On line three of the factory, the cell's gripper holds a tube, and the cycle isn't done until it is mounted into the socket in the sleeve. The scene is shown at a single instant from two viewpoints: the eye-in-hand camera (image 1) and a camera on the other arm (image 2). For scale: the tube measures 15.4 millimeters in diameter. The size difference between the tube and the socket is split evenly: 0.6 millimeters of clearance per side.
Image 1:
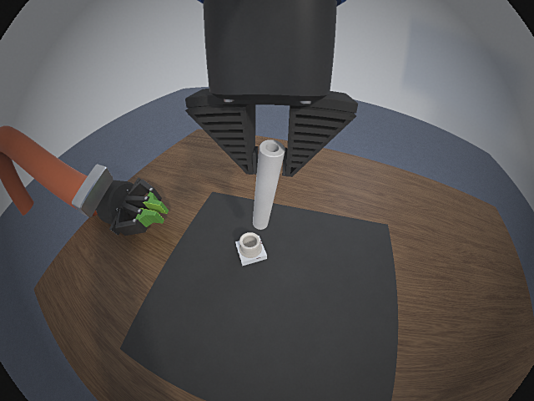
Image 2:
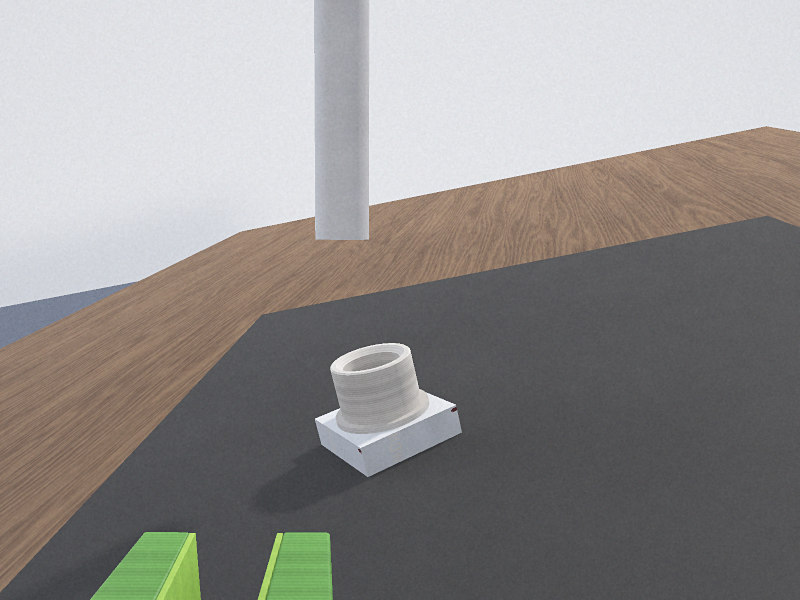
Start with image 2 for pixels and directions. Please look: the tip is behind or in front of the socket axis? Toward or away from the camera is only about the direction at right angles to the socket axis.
Behind
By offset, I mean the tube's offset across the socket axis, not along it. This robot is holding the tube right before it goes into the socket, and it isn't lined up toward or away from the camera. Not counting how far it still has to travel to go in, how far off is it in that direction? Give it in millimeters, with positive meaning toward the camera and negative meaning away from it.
-13 mm
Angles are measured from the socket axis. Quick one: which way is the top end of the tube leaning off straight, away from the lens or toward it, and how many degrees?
Away from the lens, 7°
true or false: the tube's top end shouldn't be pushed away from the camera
true
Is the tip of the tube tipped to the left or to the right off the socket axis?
Left
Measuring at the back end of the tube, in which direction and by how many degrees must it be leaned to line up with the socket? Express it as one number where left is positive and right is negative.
+14°
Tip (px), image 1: (260, 222)
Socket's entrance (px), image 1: (249, 240)
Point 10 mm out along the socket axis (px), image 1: (249, 235)
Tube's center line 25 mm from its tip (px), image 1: (262, 209)
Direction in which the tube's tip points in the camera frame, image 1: [-0.10, 0.54, 0.84]
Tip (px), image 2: (342, 239)
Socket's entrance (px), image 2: (369, 357)
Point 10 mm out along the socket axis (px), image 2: (361, 324)
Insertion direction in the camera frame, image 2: [0.22, 0.95, 0.24]
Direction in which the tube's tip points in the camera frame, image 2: [-0.01, 0.99, 0.10]
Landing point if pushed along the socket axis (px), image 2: (367, 344)
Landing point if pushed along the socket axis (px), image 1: (261, 241)
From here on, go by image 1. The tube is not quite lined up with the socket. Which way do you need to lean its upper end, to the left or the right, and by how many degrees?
To the left, 4°
